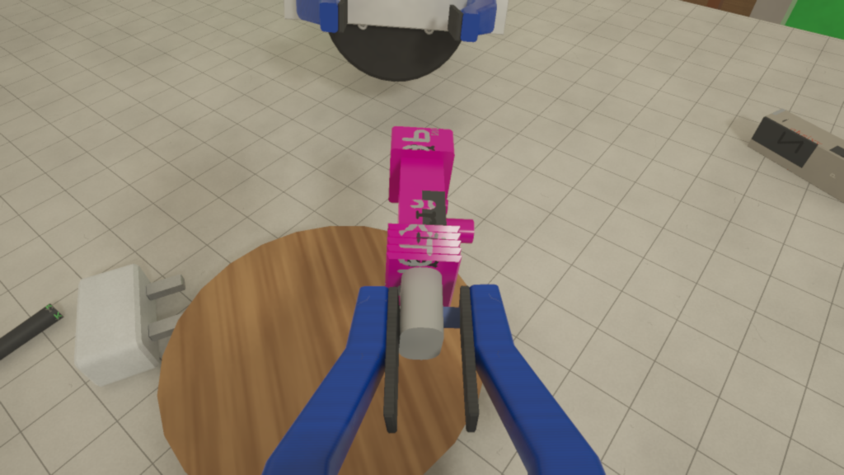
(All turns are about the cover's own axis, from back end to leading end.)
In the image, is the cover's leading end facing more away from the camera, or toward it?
away
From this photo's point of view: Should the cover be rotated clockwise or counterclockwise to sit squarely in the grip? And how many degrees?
counterclockwise, 6 degrees
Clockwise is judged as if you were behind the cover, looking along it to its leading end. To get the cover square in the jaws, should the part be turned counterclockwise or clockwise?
counterclockwise
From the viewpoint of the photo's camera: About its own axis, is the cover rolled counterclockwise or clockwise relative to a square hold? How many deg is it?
clockwise, 6 degrees
